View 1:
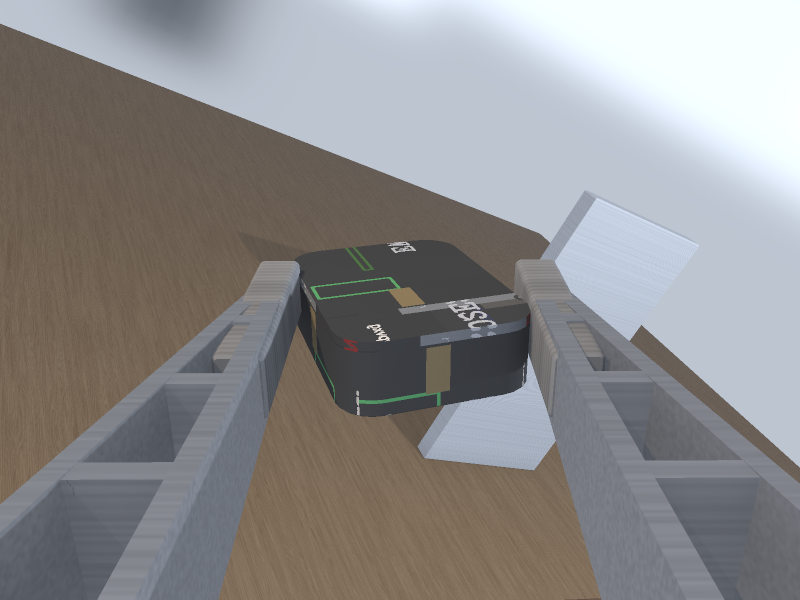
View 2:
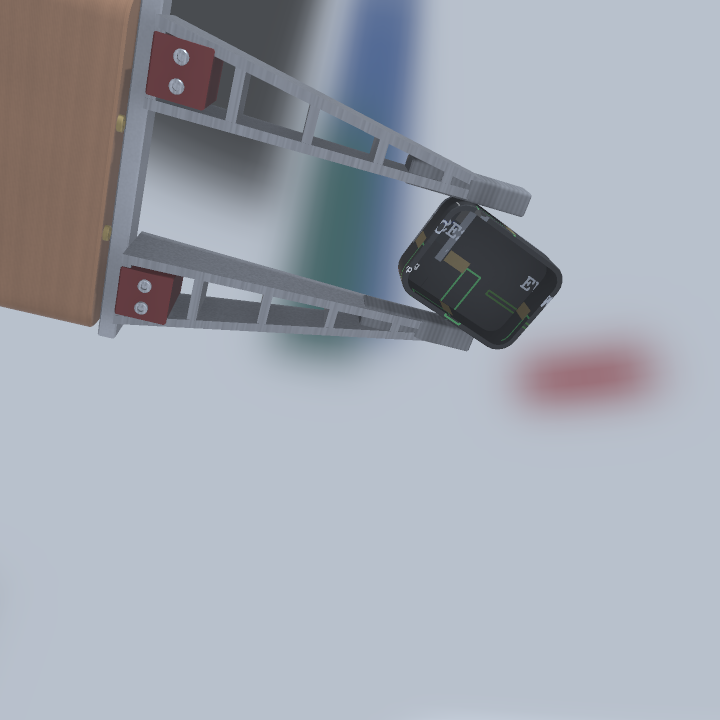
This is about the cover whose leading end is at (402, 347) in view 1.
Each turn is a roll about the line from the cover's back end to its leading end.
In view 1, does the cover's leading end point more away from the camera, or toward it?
Away
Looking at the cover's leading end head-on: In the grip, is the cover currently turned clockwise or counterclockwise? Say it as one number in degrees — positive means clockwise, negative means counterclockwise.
+18.5
